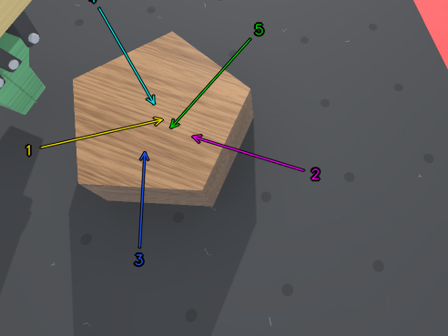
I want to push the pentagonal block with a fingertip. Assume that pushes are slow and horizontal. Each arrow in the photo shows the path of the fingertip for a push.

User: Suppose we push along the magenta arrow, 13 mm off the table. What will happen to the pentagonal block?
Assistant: It slides along with almost no turn.
